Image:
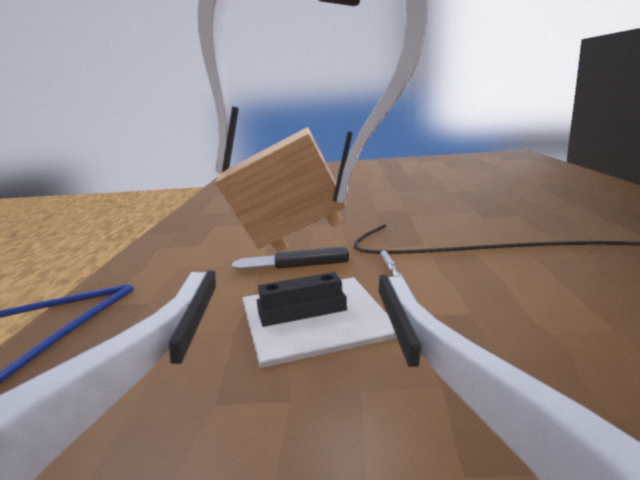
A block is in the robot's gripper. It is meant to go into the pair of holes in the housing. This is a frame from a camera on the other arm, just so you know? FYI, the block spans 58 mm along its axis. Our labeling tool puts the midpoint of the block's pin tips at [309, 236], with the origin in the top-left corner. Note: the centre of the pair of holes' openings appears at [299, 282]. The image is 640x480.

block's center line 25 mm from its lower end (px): [289, 202]
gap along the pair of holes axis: 35.3 mm
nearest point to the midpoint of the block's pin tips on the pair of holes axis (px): [295, 232]
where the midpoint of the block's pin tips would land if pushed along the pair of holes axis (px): [313, 287]
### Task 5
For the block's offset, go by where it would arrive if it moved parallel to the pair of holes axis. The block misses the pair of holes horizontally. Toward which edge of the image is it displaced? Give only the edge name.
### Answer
right
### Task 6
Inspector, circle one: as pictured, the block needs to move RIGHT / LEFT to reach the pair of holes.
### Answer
Left
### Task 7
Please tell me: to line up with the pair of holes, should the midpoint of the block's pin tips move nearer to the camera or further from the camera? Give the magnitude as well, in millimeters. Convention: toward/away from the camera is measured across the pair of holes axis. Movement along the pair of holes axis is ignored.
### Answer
10.0 mm further
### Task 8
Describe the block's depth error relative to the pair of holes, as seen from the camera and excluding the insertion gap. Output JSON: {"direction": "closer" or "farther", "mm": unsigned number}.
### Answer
{"direction": "closer", "mm": 10.0}
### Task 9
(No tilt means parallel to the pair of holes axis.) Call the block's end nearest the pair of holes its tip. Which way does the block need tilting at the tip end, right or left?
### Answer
Left
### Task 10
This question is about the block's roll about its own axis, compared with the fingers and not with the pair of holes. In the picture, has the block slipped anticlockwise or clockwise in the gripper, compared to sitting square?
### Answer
anticlockwise
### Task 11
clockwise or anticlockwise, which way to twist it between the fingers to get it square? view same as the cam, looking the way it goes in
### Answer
clockwise
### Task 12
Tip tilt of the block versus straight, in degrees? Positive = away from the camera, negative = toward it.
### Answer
+7°
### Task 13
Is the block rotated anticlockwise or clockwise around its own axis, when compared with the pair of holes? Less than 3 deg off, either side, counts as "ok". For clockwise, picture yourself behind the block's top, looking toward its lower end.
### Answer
clockwise
